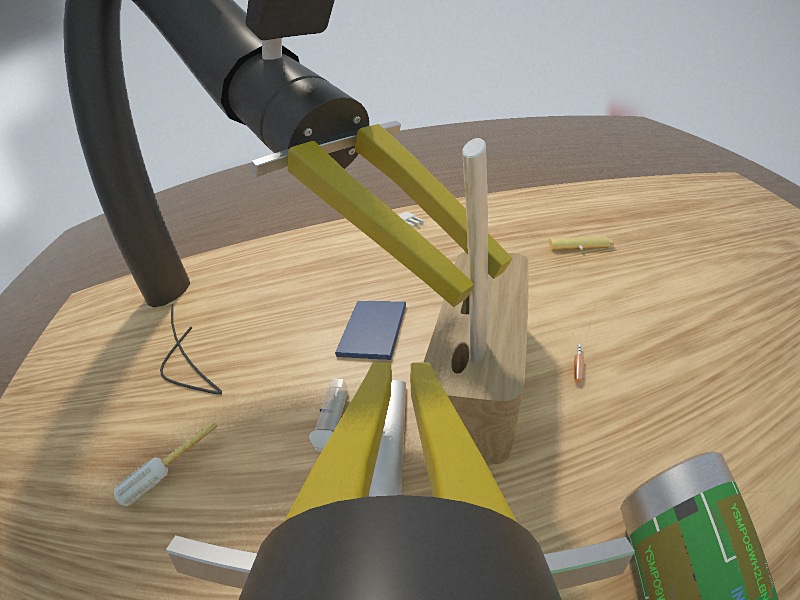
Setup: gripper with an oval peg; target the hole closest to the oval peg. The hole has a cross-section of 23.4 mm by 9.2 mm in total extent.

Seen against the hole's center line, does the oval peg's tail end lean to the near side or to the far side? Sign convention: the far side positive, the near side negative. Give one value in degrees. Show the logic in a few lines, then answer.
If it were straight, the oval peg would be seen about 45° from end-on
It's seen about 41° from end-on
Its tail end leans 45 - 41 = 4° to the near side, so its leading end points to the far side
=> -4
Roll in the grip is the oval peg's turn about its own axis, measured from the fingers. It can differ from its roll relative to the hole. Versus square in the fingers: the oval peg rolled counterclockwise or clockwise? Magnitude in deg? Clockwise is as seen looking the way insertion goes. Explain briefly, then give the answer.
Across its leading end, its midline runs from (472, 348) to (484, 350)
Square in the fingers, that would run from (473, 346) to (483, 352)
So it's rolled about 29° counterclockwise
=> 29° counterclockwise
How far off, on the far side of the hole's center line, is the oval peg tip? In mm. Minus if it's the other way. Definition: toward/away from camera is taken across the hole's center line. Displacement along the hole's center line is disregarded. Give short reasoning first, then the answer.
Leading end at (478, 349), hole at (460, 357)
Gap along the axis ≈ 1.7 mm
Pushed straight in, it lands at (478, 351)
Its miss has a component of 5.2 px to the far side
Scale that way ≈ 1.29 px/mm
Offset = 5.2 / 1.29 = 4.0 mm
=> 4.0
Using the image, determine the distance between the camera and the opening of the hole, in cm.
20.8 cm
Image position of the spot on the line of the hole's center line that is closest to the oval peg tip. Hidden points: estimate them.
(460, 355)
